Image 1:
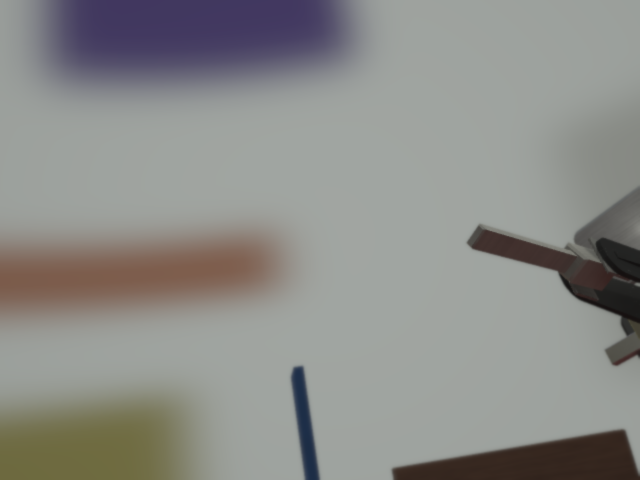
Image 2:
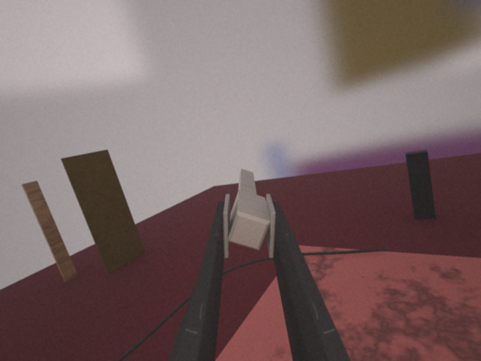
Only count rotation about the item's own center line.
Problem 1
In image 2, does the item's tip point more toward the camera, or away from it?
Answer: Away

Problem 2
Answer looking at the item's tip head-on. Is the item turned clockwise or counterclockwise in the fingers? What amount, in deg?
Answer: Counterclockwise, 18.1 degrees
